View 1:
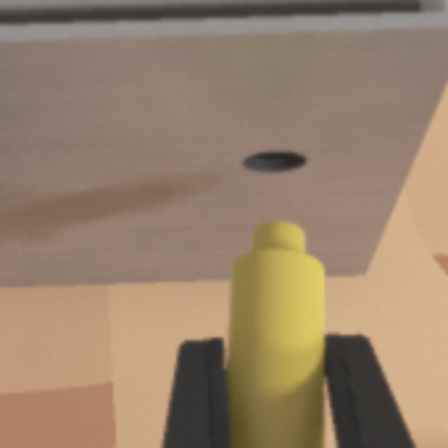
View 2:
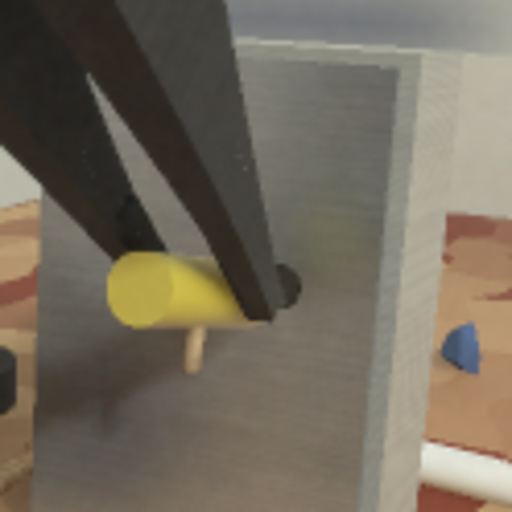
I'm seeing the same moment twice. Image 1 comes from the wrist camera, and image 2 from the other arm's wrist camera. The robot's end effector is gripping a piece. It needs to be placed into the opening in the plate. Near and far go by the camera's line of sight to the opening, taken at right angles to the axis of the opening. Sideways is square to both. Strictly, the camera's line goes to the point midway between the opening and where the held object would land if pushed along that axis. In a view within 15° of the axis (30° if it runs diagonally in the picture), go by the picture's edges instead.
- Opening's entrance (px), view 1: (274, 162)
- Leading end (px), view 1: (277, 233)
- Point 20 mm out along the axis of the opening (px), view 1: (282, 300)
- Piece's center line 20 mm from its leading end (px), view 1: (275, 370)
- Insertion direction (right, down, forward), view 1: [-0.03, -0.89, 0.45]
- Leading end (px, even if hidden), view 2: (257, 294)
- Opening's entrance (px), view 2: (278, 286)
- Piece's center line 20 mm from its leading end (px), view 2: (209, 292)
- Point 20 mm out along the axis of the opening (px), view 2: (239, 304)
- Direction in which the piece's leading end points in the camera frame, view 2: [0.52, 0.01, 0.85]
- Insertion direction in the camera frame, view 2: [0.47, -0.19, 0.86]
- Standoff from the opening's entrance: 10.6 mm
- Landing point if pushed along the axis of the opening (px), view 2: (278, 286)
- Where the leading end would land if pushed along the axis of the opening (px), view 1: (273, 161)

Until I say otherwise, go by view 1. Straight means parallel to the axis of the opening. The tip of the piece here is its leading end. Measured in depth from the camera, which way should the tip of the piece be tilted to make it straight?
Toward the camera

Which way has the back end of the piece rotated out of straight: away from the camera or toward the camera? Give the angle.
Toward the camera, 11°

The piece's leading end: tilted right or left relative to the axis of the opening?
Right

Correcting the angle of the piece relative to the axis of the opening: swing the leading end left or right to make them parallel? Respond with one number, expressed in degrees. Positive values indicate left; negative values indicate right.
4

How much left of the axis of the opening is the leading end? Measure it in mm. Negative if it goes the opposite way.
0.1

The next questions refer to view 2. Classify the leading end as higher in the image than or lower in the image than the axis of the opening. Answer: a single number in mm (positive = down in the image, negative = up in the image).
-0.2
